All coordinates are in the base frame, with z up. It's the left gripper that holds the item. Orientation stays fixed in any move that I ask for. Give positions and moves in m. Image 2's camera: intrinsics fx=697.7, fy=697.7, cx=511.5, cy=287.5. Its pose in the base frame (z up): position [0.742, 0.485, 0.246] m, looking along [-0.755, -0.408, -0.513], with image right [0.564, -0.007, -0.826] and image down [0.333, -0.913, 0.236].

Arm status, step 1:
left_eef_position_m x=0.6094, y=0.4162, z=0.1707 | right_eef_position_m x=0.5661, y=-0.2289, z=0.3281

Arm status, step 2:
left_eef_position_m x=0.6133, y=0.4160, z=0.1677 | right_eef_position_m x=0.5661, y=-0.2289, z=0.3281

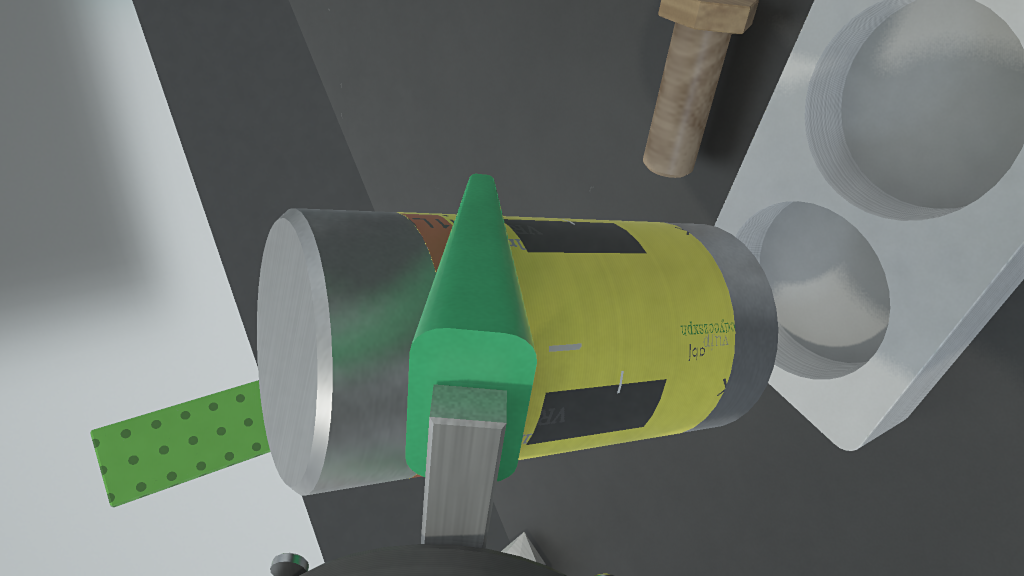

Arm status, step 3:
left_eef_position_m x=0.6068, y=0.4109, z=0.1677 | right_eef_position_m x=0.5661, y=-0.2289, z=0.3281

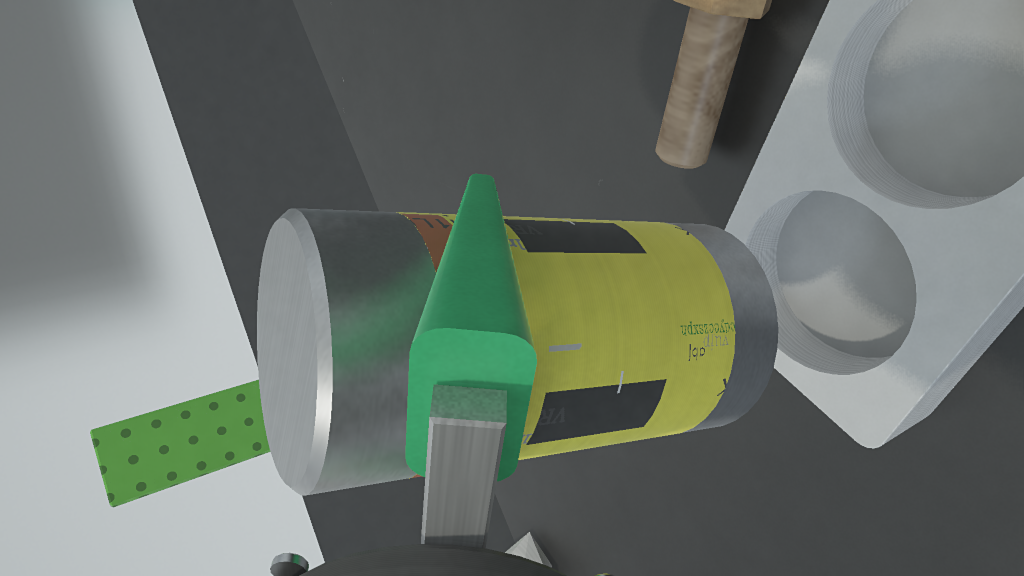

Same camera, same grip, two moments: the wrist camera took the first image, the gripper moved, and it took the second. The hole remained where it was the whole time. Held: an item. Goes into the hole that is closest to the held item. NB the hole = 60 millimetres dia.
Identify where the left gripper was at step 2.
x=0.6133, y=0.4160, z=0.1677

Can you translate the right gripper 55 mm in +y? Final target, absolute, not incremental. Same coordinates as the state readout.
x=0.5661, y=-0.1739, z=0.3281
